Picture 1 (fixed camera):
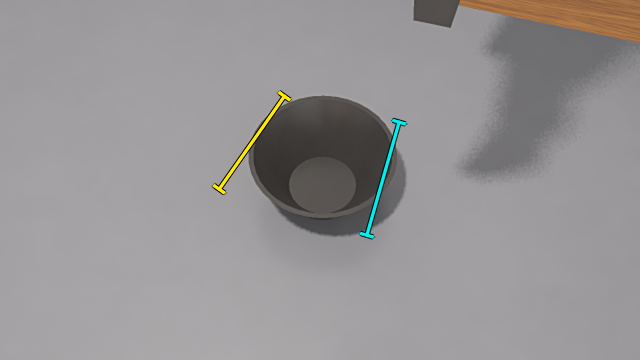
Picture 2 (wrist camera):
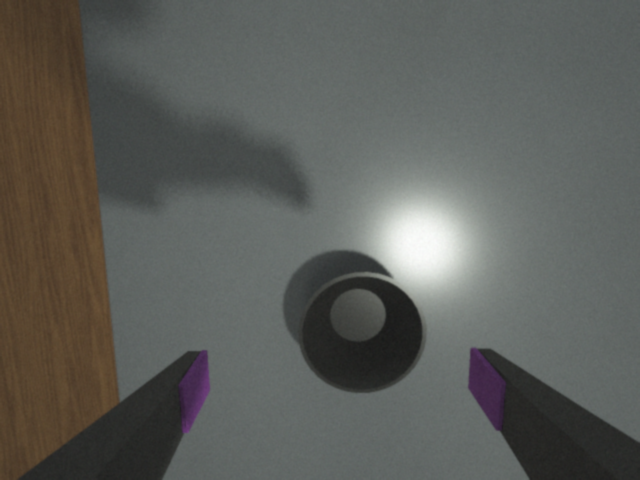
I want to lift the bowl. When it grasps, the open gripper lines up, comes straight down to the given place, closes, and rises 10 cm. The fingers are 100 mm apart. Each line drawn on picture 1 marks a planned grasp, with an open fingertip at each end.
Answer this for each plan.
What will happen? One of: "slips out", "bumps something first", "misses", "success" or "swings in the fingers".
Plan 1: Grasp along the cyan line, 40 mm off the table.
slips out
